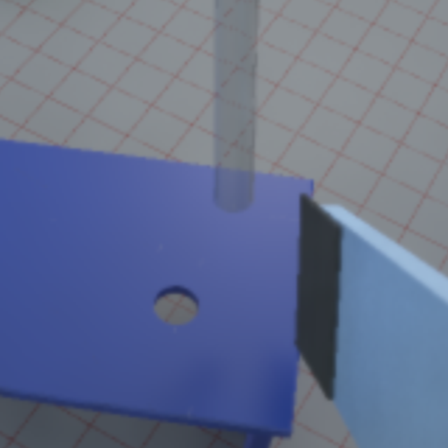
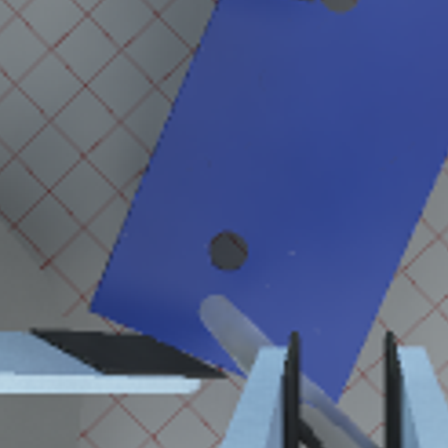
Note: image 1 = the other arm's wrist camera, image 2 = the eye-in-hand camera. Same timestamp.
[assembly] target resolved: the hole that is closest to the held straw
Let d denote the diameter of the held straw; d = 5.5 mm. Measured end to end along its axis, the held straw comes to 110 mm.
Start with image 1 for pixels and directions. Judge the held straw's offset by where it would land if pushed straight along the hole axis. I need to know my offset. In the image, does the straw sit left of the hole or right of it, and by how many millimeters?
Right of it, 6.3 mm

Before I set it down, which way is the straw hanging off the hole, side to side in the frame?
Right

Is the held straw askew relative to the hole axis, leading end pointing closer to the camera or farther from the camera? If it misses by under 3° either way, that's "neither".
Closer

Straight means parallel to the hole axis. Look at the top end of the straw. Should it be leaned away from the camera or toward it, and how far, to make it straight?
Toward the camera, 11 degrees

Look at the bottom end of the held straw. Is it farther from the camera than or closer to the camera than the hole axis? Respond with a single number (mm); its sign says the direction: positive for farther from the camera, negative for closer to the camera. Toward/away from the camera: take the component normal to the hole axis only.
2.5

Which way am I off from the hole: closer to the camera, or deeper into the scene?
Deeper into the scene.

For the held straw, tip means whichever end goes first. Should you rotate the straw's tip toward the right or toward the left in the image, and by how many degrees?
Toward the left, 5°
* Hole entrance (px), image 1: [176, 305]
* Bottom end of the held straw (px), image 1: [233, 199]
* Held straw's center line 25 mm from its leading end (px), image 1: [235, 47]
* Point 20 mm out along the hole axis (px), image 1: [183, 229]
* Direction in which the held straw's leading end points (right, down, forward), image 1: [0.07, 0.75, 0.66]
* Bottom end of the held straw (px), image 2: [216, 311]
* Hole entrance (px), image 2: [227, 251]
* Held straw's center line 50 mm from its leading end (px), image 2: [265, 366]
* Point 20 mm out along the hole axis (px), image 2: [219, 265]
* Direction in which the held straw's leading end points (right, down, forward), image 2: [-0.21, -0.15, 0.97]
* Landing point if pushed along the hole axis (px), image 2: [227, 290]
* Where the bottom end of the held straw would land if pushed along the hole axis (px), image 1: [218, 296]

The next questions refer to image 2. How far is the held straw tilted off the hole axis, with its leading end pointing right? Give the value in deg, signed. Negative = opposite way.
-12
